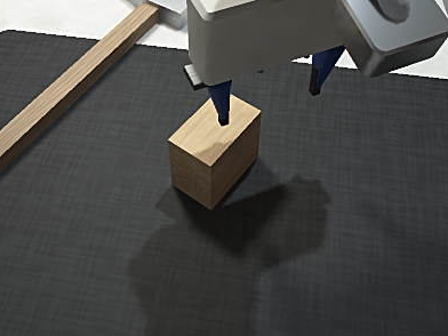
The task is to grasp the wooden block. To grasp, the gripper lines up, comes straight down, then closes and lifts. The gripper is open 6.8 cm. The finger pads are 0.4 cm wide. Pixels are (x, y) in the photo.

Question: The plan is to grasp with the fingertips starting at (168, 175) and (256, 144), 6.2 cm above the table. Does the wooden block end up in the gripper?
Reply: No.
